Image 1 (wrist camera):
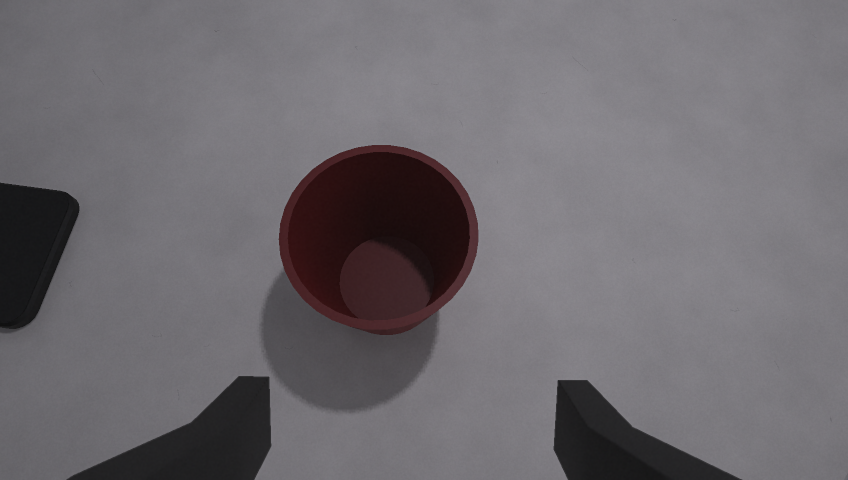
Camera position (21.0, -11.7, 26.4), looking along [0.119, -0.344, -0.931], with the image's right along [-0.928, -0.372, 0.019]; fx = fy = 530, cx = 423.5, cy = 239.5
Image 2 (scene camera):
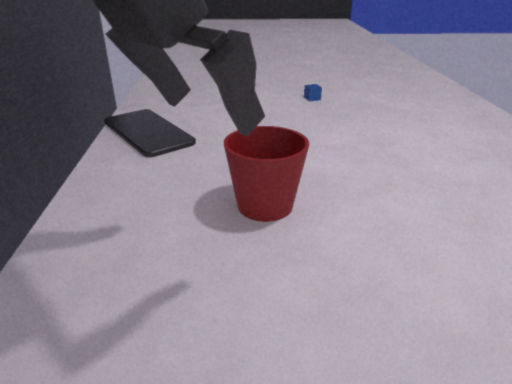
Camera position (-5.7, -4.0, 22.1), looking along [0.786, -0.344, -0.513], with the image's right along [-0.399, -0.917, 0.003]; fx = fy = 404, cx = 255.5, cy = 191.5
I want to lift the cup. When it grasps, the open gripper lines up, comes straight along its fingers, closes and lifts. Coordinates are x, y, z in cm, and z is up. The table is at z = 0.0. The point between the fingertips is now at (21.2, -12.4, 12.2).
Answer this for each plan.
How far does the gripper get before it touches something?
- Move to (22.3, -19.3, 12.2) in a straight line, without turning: All the way
